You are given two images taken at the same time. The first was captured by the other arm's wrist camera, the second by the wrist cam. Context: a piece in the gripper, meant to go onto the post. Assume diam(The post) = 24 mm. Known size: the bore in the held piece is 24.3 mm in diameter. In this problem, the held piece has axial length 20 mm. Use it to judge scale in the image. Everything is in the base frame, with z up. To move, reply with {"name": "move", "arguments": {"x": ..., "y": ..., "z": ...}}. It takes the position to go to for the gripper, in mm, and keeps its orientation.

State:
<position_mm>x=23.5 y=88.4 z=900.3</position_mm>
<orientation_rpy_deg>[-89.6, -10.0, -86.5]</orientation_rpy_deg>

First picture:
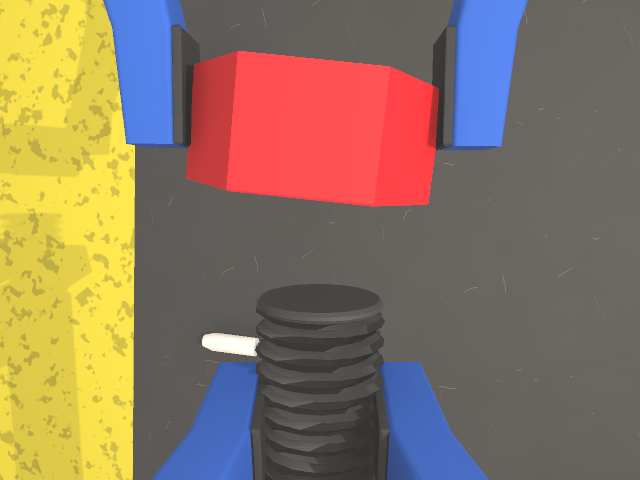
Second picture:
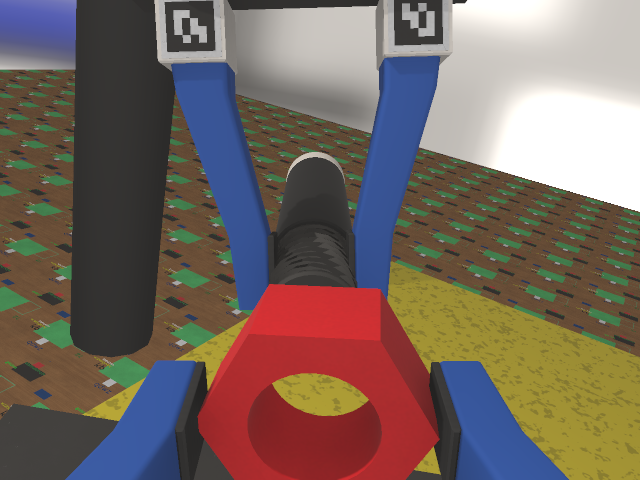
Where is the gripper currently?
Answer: x=23.5 y=88.4 z=900.3
